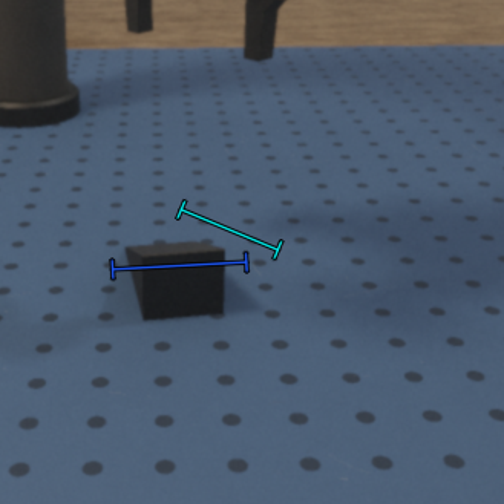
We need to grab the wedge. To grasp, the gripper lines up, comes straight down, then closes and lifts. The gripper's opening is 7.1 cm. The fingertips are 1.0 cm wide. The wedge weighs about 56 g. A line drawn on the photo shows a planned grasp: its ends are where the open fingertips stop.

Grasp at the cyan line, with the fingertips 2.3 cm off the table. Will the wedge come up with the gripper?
No.
